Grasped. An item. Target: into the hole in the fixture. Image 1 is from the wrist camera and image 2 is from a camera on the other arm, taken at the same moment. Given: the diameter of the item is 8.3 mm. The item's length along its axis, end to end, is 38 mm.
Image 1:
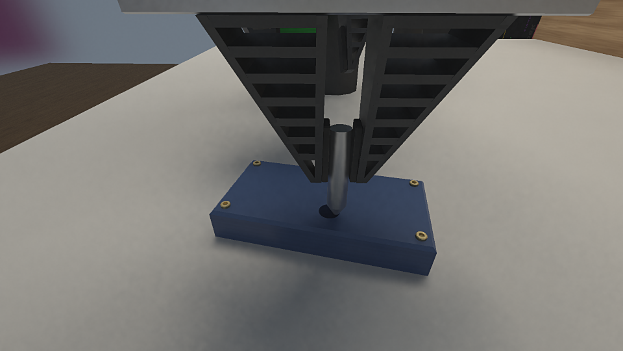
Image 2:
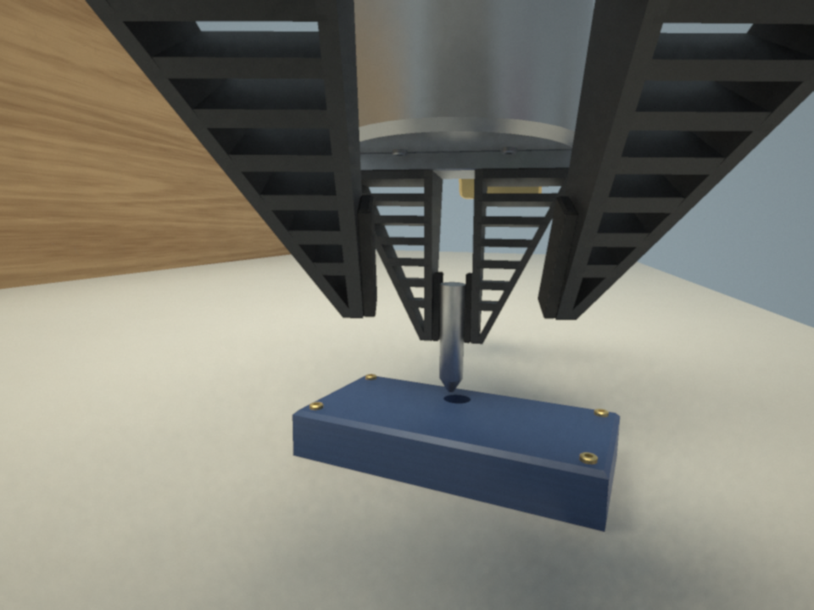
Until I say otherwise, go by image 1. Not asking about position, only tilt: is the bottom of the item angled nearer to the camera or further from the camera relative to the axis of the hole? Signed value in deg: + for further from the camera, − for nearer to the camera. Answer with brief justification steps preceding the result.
If it were straight, the item would be seen about 48° from end-on
It's seen about 52° from end-on
Its tail end leans 52 - 48 = 4° further from the camera, so its bottom points nearer to the camera
=> -4

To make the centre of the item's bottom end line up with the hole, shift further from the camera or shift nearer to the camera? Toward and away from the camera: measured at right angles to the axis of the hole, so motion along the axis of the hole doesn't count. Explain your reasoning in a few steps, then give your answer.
Image 1: bottom at (336, 213), hole at (329, 211)
Image 2: bottom at (450, 391), hole at (457, 399)
Let g be the gap along the axis, d the offset away from image 1's camera, and s the offset to the right in image 1
s ≈ 3.0 mm
In image 1 it looks -0.7 mm out along the axis: 0.75 g + 0.66 d - 0.01 s = -0.7
In image 2 it looks 2.7 mm out along the axis: 0.95 g - 0.32 d + 0.07 s = 2.7
Solving: g = 1.6 mm, d = -2.9 mm
=> further
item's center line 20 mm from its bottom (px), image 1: (338, 172)
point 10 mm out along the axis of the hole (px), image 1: (330, 193)
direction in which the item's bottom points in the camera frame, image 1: [0.00, 0.86, 0.50]
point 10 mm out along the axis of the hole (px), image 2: (458, 370)
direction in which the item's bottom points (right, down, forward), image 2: [0.00, 0.98, 0.22]
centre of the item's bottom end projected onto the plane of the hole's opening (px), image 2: (450, 395)
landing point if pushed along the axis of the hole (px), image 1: (335, 215)
